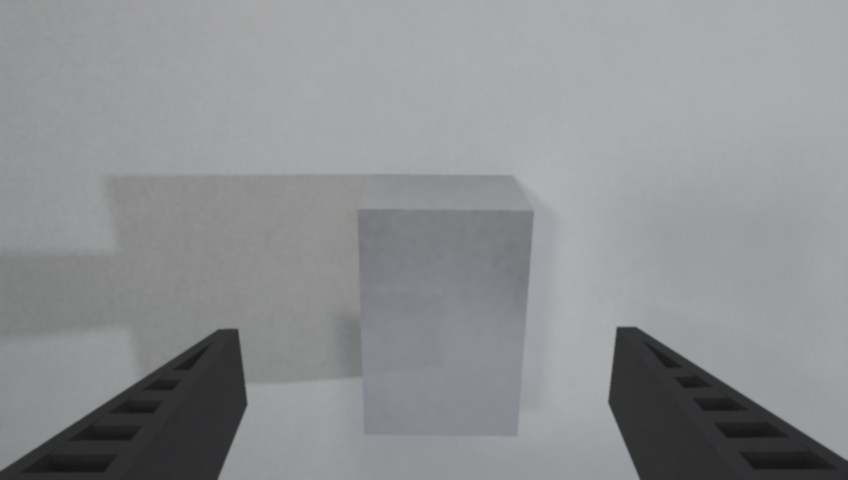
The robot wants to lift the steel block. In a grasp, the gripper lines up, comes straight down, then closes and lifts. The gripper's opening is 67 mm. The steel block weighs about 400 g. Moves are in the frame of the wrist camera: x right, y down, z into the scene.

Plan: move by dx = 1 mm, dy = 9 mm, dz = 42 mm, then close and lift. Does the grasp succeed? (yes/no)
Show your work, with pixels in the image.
Open fingertips: [298, 367] and [565, 366]
Their height above the table: 8 mm
Way in: clear.
The fingers overlap it by 20 mm from their tips.
Width at the pads: 34 mm
Once gripped, the pads press on it head-on.
Weight: about 400 g
Center of mass: [441, 300], 22 mm horizontally from the middle of where it's gripped
The pads can hold that.
Answer: yes

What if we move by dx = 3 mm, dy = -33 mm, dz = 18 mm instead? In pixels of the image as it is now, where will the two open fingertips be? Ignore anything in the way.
[280, 195] and [598, 193]

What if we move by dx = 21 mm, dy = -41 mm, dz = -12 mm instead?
[353, 126] and [768, 124]

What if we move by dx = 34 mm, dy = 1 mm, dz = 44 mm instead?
[427, 334] and [689, 333]

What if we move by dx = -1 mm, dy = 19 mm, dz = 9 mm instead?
[251, 452] and [592, 451]

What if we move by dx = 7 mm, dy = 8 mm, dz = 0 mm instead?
[281, 411] and [650, 409]

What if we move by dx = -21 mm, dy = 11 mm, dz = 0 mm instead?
[129, 427] and [498, 425]
